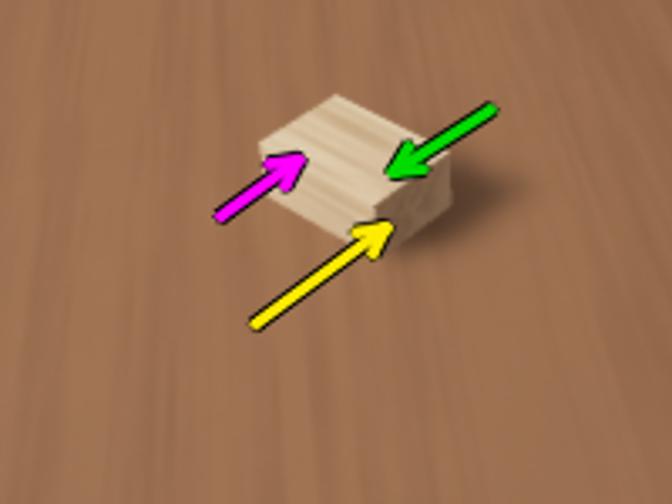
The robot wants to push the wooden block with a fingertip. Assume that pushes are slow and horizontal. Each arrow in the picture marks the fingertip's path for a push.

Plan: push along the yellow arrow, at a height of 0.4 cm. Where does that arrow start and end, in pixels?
From (255, 324) to (386, 227)

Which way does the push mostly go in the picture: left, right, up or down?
right

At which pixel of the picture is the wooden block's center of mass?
(356, 174)

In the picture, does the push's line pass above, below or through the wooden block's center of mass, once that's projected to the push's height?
Below it

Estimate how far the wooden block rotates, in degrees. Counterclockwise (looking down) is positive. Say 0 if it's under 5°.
29
